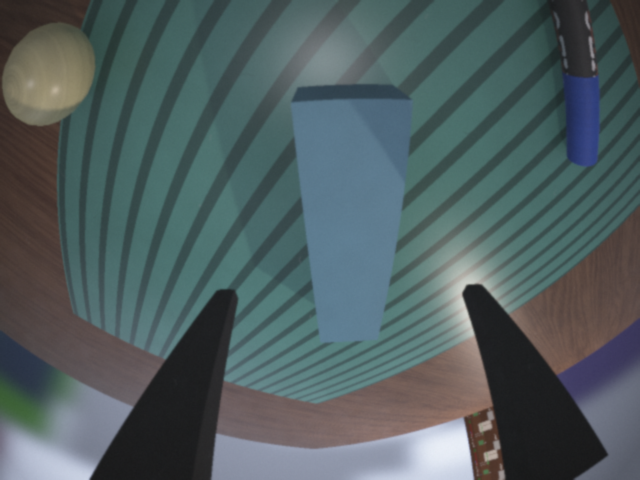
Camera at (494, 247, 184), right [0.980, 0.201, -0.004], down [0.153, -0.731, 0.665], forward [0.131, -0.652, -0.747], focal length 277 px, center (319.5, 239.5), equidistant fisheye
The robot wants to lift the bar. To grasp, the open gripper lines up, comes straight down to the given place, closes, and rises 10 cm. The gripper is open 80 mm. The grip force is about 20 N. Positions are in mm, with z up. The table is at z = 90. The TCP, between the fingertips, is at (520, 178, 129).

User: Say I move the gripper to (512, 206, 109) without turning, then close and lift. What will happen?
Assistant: It's held firmly, and lifts cleanly.

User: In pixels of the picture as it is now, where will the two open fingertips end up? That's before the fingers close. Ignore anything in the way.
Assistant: (228, 189) and (465, 189)

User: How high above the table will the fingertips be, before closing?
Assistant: 19 mm
